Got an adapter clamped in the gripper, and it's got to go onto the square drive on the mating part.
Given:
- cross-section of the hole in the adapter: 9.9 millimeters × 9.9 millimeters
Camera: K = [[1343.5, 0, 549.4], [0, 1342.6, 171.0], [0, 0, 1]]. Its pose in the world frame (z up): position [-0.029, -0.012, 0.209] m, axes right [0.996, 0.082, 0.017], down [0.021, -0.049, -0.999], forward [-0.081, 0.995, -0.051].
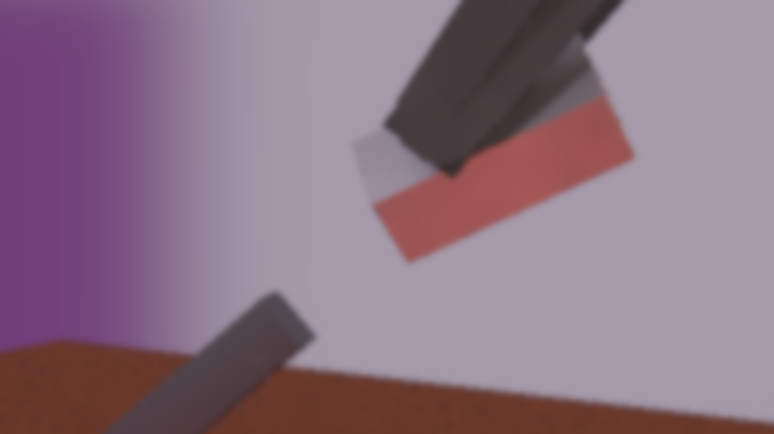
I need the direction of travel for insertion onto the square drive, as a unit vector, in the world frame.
[-0.75, 0.00, -0.66]

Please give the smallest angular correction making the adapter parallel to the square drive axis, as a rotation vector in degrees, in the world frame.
[0, -15, 0]

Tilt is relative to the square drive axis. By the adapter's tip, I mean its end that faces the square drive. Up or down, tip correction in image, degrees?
Down 15.4°

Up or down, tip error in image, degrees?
Up 15.4°

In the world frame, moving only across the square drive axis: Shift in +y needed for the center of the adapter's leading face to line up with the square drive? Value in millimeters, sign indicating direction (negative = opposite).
-0.8

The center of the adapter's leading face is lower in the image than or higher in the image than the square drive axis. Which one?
Higher

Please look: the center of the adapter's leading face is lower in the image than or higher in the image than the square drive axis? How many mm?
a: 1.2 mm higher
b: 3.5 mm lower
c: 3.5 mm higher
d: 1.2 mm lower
c

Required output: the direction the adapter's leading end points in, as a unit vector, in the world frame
[-0.90, -0.01, -0.44]

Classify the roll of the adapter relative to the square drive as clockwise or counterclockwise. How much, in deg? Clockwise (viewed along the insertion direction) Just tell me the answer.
Counterclockwise, 28.1°
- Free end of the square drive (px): (289, 318)
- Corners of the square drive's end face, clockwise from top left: (259, 298), (277, 289), (318, 337), (301, 348)
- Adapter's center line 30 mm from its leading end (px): (571, 115)
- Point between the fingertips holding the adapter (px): (431, 149)
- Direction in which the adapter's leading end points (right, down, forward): [-0.90, 0.42, 0.09]
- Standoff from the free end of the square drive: 22.4 mm
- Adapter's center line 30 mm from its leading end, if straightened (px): (541, 69)
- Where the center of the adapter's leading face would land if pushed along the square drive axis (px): (275, 299)
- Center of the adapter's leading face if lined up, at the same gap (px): (402, 221)
